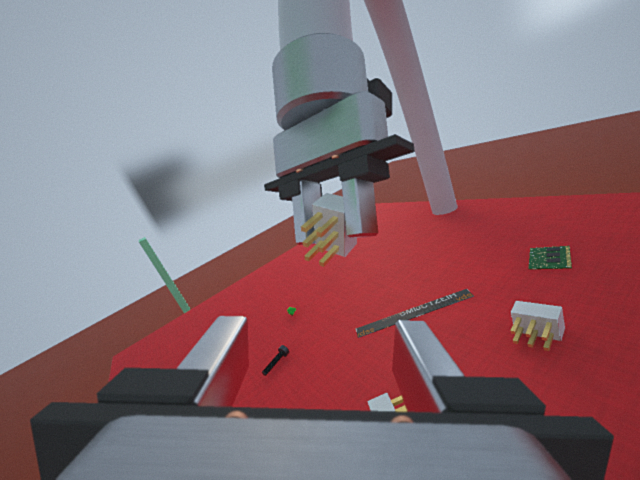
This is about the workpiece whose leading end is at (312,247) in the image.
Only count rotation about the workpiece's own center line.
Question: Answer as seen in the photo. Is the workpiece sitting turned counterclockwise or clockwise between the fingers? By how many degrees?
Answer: Clockwise, 25°

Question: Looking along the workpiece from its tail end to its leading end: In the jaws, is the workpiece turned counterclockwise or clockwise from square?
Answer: Counterclockwise

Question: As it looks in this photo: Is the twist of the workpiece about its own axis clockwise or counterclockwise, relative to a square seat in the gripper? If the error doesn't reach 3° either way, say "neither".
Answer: Clockwise

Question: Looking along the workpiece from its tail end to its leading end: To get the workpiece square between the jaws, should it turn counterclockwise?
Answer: No
